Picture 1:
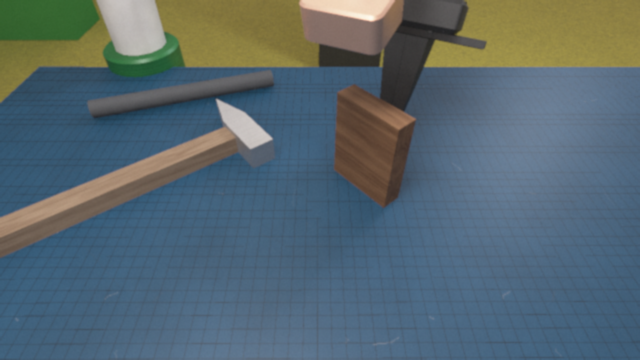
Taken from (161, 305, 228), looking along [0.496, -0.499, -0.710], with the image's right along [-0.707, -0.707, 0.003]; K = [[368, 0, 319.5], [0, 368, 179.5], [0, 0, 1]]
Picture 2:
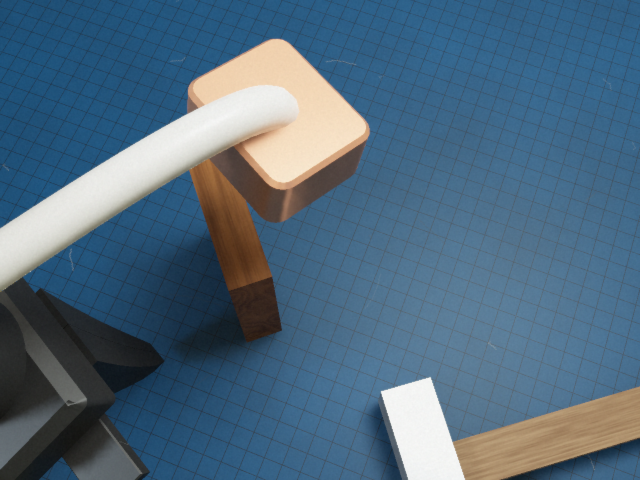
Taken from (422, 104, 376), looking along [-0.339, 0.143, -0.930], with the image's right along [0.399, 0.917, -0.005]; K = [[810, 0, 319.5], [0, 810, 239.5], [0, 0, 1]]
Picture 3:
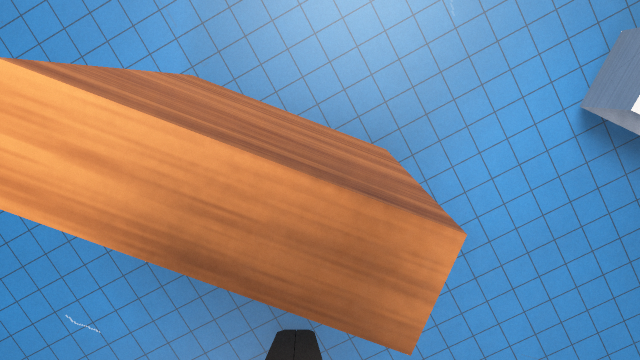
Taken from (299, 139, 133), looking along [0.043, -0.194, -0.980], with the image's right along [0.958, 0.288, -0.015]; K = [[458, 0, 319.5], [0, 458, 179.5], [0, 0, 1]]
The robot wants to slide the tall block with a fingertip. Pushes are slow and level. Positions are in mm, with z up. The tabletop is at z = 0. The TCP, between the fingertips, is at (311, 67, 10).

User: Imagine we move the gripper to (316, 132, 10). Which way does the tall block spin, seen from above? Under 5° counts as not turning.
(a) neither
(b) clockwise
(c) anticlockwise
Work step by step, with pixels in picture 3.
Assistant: The push goes from (296, 335) to (380, 132).
In picture 3, it goes mostly up.
The center of mass is at (260, 163). Projected to the push's height, it's at (276, 145).
The push's line passes right of the center of mass.
Pushing up, right of the center of mass, turns it counterclockwise.
Answer: c
